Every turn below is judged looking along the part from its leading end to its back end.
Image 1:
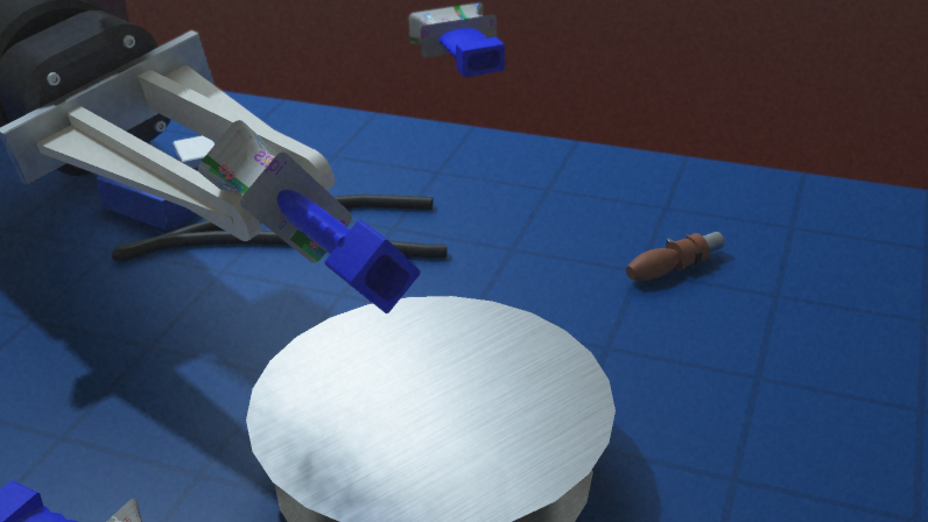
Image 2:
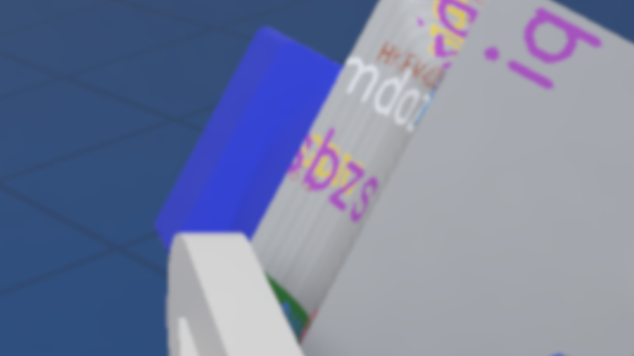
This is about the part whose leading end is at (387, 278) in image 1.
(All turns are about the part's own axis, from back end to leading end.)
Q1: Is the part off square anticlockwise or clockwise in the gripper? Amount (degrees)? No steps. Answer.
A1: Anticlockwise, 28°
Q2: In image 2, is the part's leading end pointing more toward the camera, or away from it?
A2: Away
